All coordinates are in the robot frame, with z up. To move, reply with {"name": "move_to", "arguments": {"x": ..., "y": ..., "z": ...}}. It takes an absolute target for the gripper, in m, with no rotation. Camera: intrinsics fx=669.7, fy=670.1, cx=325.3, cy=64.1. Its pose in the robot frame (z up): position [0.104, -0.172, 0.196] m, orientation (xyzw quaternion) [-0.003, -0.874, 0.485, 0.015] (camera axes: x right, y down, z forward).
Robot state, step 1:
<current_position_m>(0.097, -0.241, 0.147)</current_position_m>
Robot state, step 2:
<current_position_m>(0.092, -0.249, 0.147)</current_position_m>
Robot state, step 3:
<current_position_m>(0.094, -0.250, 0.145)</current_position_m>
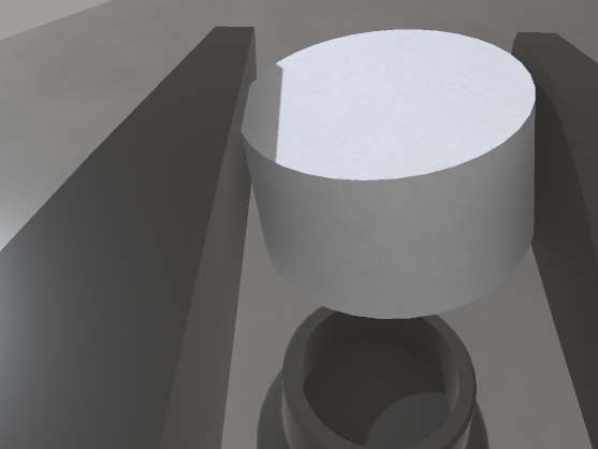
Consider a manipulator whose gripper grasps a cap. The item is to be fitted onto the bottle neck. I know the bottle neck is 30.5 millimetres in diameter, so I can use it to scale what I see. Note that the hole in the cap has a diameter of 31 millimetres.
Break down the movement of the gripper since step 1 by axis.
(-0.003, -0.009, -0.002)

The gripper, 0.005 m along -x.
{"name": "move_to", "arguments": {"x": 0.089, "y": -0.250, "z": 0.145}}
